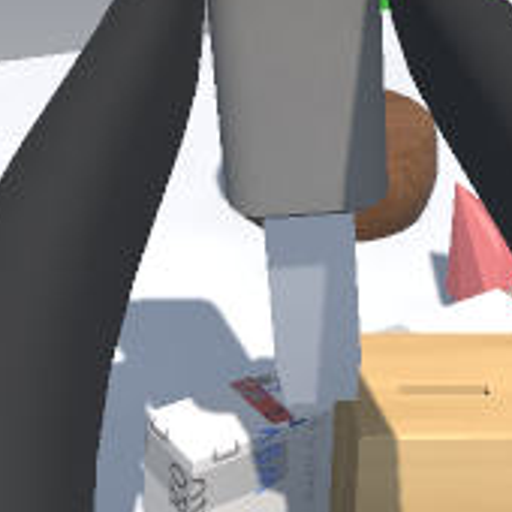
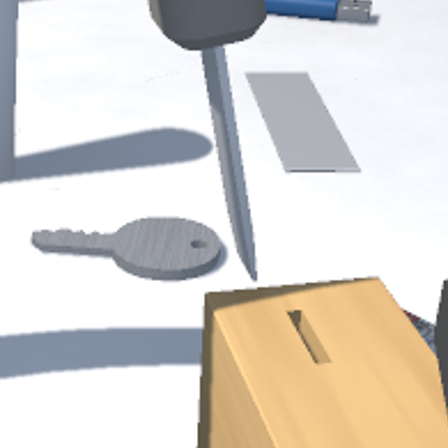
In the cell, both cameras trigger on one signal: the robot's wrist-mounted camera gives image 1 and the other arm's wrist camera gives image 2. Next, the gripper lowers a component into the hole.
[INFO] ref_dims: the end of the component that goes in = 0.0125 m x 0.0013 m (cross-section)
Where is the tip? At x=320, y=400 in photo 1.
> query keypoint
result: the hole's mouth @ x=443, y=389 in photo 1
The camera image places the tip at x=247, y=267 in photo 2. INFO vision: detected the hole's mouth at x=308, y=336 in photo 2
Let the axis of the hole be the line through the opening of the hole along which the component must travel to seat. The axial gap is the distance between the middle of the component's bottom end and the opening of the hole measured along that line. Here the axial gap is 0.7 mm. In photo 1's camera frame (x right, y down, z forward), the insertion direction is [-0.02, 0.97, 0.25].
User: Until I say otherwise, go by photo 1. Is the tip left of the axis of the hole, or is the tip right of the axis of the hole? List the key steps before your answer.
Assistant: Tip at x=320, y=400, hole at x=443, y=389
Gap along the axis ≈ 0.7 mm
Pushed straight in, it lands at x=320, y=404
Its miss has a component of 121.9 px left
Scale that way ≈ 6.73 px/mm
Offset = 121.9 / 6.73 = 18.1 mm
=> Left
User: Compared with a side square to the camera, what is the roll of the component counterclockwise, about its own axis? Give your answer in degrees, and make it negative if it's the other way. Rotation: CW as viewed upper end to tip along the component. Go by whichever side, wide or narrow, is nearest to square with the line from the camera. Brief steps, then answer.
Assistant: Across its tip, its midline runs from x=285, y=403 to x=355, y=398
Square to the camera, that would run from x=285, y=402 to x=355, y=398
So it's rolled about 1° counterclockwise
=> 1
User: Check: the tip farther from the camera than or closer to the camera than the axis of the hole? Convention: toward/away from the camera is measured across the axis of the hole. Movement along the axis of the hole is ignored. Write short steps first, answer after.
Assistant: Photo 1: tip at x=320, y=400, hole at x=443, y=389
Photo 2: tip at x=247, y=267, hole at x=308, y=336
Let g be the gap along the axis, d the offset away from photo 1's camera, and s the offset to the right in photo 1
s ≈ -18.1 mm
In photo 1 it looks -3.6 mm out along the axis: 0.84 g + 0.54 d + 0.03 s = -3.6
In photo 2 it looks -10.6 mm across the axis (right is positive): 0.98 d + 0.21 s = -10.6
Solving: g = 0.8 mm, d = -6.9 mm
=> Closer
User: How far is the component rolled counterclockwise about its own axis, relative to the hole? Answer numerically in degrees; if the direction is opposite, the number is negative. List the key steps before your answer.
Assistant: Across its tip, its midline runs from x=285, y=403 to x=355, y=398
Matched to the hole, that would run from x=285, y=403 to x=355, y=397
So it's rolled about 2° clockwise
=> -2
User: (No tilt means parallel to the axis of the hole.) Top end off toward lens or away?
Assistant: toward
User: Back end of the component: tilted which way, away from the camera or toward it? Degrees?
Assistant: Toward the camera, 11°
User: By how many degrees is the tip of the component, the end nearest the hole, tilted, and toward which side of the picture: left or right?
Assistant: 4° to the right
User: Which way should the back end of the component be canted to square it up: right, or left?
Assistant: It should be canted right.
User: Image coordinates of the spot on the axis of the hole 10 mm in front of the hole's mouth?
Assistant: x=447, y=330
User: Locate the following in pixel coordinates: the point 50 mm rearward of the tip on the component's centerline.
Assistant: x=301, y=116
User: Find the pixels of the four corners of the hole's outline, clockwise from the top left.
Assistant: x=397, y=385, x=486, y=385, x=489, y=394, x=400, y=394
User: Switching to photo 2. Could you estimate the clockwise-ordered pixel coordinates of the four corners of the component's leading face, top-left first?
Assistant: x=237, y=254, x=241, y=253, x=257, y=280, x=253, y=281
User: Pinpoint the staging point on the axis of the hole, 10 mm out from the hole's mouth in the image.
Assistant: x=315, y=275
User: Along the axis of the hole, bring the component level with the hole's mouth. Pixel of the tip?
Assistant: x=246, y=270
